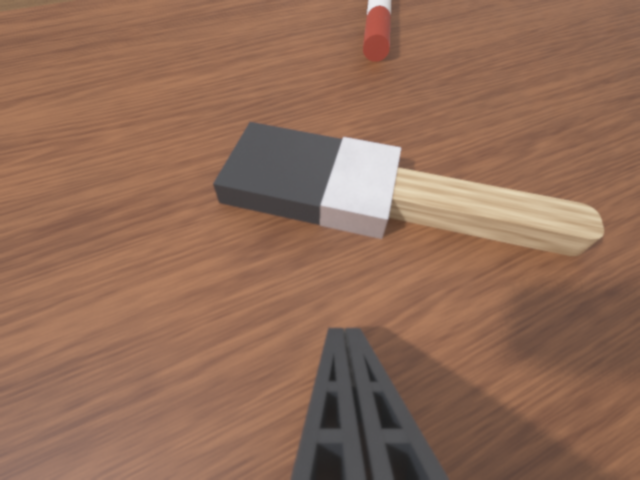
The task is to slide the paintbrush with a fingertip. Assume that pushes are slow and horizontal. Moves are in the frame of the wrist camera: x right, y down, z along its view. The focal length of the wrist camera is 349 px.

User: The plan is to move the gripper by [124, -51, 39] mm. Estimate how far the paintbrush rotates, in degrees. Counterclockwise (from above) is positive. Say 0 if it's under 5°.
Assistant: 10
